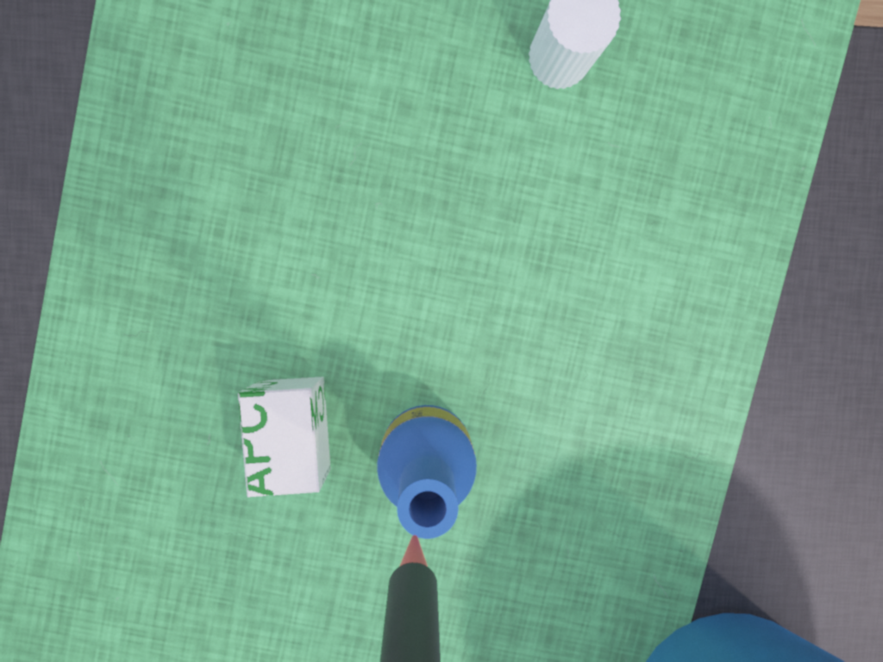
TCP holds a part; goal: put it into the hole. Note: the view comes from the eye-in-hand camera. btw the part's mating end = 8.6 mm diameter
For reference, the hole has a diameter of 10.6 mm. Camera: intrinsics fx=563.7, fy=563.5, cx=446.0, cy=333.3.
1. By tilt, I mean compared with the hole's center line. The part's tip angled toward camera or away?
toward
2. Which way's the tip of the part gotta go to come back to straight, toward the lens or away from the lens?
Away
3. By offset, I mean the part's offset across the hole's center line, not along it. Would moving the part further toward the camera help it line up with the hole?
Yes
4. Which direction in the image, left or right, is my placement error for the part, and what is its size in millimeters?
Left, 3.4 mm
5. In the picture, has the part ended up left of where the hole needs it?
Yes
